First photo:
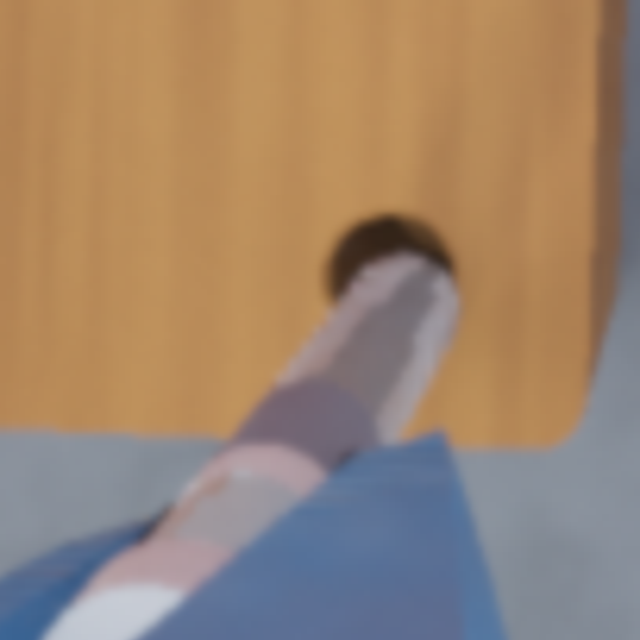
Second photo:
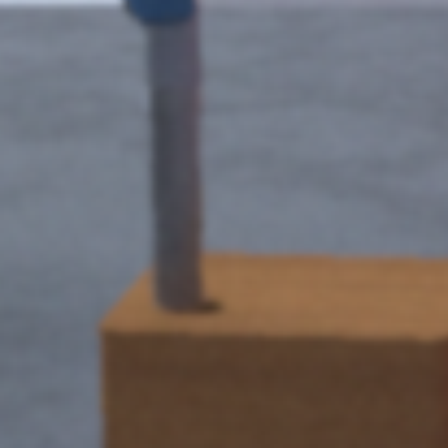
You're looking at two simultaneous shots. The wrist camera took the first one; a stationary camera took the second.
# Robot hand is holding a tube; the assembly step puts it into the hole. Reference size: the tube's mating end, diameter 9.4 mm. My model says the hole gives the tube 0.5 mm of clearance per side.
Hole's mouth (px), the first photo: (389, 278)
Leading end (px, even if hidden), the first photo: (405, 308)
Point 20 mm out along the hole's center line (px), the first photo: (345, 338)
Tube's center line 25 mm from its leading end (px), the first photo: (350, 390)
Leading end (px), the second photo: (178, 306)
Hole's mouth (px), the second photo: (194, 305)
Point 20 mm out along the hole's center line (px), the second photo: (192, 194)
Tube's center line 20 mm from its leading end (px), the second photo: (176, 195)
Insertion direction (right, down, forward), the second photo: [0.00, 0.98, 0.19]
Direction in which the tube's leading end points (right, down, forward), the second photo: [0.00, 0.98, 0.19]
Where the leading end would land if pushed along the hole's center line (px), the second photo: (178, 307)
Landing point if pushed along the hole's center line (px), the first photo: (405, 308)
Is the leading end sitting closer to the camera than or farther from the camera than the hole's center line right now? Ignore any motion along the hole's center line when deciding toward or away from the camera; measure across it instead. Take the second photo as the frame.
Closer
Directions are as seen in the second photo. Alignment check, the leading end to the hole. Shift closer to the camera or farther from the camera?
Farther
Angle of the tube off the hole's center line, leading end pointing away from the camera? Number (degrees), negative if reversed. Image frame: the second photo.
0
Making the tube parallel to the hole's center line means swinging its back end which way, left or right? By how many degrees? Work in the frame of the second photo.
0°
